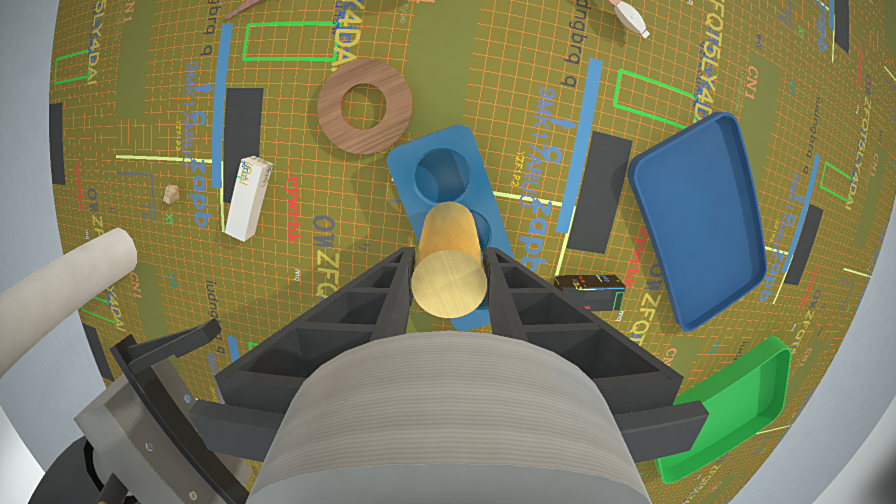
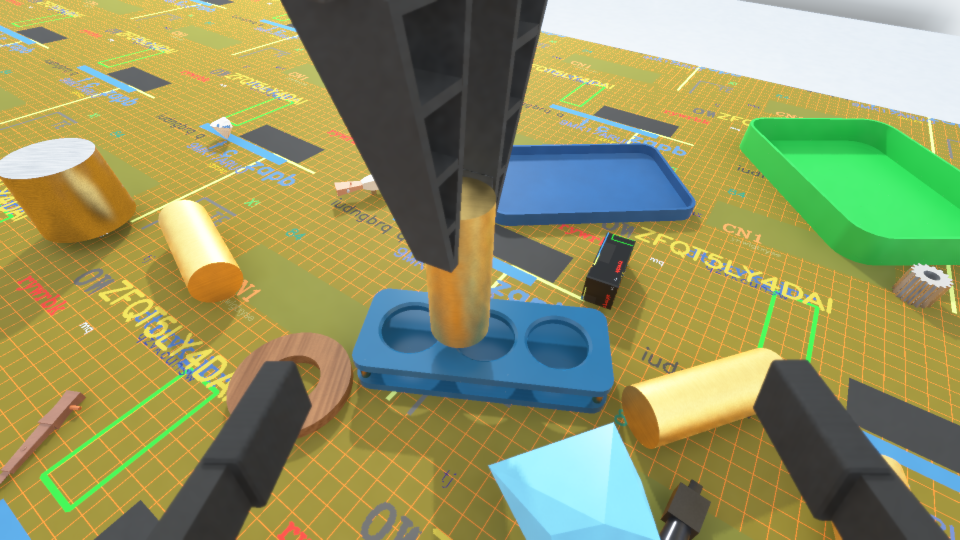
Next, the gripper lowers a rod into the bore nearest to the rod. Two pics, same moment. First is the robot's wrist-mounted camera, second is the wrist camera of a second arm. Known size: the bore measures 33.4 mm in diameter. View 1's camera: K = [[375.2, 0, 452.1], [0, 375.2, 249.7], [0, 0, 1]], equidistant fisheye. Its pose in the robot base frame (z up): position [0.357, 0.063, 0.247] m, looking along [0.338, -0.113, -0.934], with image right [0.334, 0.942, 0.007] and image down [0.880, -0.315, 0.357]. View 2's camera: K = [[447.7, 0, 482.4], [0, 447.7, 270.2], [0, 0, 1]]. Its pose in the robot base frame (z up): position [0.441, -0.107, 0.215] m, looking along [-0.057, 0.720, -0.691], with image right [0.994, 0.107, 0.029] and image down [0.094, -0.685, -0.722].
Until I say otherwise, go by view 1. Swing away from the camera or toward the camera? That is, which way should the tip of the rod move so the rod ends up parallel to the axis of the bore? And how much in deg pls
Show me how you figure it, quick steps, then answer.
Tip at [449, 226]
50 mm back along its center line: [449, 258]
If it were straight, that would be at [449, 258]
The difference has a component of 0.0 px away from the camera
At about 1.98 px/mm, that's 0.0 / 1.98 = 0.0 mm
Its tail end leans asin(0.0 / 50) = 0° that way
So: 0°

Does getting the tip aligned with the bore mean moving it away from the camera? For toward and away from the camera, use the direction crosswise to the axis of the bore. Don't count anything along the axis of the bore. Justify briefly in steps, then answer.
View 1: tip at [449, 226], bore at [463, 236]
View 2: tip at [459, 324], bore at [484, 333]
Let g be the gap along the axis, d the offset away from view 1's camera, and s the offset to the right in view 1
s ≈ -8.2 mm
In view 1 it looks -6.9 mm out along the axis: 0.32 g + 0.94 d + 0.05 s = -6.9
In view 2 it looks 4.2 mm out along the axis: 0.62 g - 0.27 d + 0.74 s = 4.2
Solving: g = 11.8 mm, d = -10.9 mm
So: yes
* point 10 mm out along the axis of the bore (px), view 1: [463, 241]
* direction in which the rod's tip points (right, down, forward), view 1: [-0.01, -0.36, 0.93]
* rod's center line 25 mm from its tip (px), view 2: [459, 291]
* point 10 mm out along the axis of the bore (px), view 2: [485, 322]
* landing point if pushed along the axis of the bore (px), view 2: [459, 338]
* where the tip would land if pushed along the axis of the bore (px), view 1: [449, 220]
